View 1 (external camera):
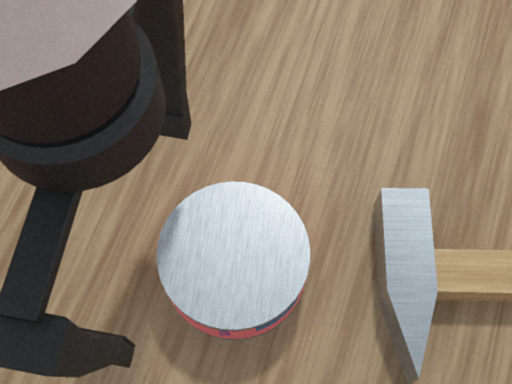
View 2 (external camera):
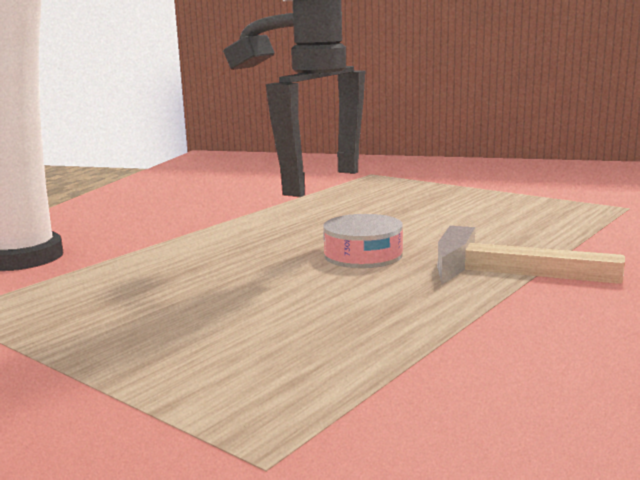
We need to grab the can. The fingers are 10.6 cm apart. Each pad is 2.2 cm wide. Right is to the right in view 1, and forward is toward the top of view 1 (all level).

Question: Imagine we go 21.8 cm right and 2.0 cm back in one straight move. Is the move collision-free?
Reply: Yes
